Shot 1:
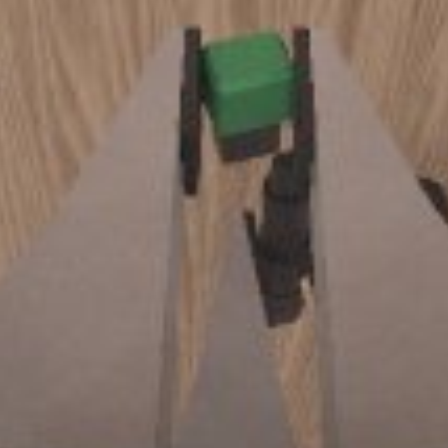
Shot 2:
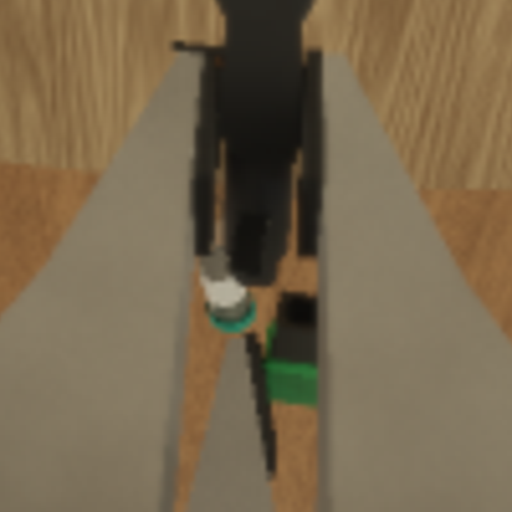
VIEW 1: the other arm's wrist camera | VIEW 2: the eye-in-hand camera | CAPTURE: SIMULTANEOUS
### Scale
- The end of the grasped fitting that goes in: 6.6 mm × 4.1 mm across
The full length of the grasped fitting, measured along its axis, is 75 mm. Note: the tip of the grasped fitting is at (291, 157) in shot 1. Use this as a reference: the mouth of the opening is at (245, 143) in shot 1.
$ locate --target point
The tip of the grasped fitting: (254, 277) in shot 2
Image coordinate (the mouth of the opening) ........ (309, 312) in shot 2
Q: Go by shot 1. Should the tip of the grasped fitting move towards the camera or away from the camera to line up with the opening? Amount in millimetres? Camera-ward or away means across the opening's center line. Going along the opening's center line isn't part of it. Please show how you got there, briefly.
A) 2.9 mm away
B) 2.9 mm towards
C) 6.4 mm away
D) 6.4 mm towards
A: Shot 1: leading end at (291, 157), opening at (245, 143)
Shot 2: leading end at (254, 277), opening at (309, 312)
Let g be the gap along the axis, d the offset away from shot 1's camera, and s the offset to the right in shot 1
s ≈ 8.0 mm
In shot 1 it looks 2.6 mm out along the axis: 0.56 g - 0.83 d + 0.04 s = 2.6
In shot 2 it looks 4.5 mm out along the axis: 0.52 g + 0.81 d - 0.27 s = 4.5
Solving: g = 8.3 mm, d = 2.9 mm
Answer: B
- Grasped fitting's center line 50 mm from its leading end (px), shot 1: (279, 276)
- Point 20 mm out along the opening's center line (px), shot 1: (243, 200)
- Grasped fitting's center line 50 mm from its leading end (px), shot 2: (262, 51)
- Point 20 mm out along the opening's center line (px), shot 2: (316, 241)
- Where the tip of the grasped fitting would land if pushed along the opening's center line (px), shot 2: (253, 305)
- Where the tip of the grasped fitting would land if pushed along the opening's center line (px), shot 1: (293, 132)
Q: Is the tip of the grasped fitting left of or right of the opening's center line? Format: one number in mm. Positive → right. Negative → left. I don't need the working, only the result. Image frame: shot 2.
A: -8.5
